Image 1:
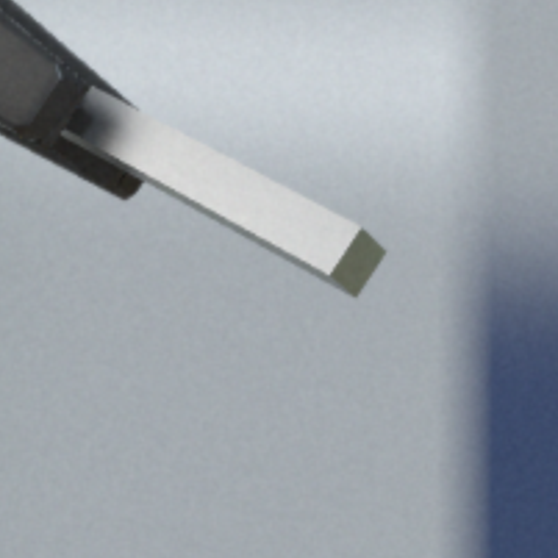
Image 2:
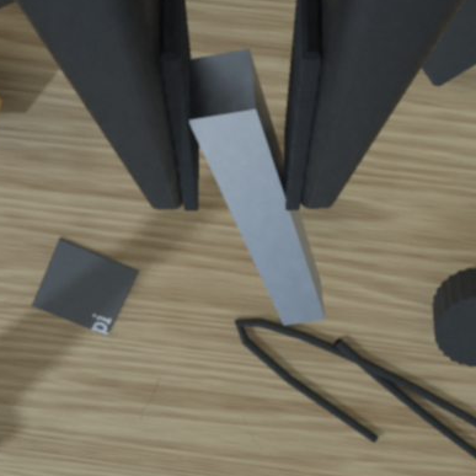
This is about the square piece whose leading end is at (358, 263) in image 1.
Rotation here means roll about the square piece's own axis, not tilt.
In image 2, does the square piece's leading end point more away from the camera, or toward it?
Away
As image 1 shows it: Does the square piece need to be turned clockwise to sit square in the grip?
No
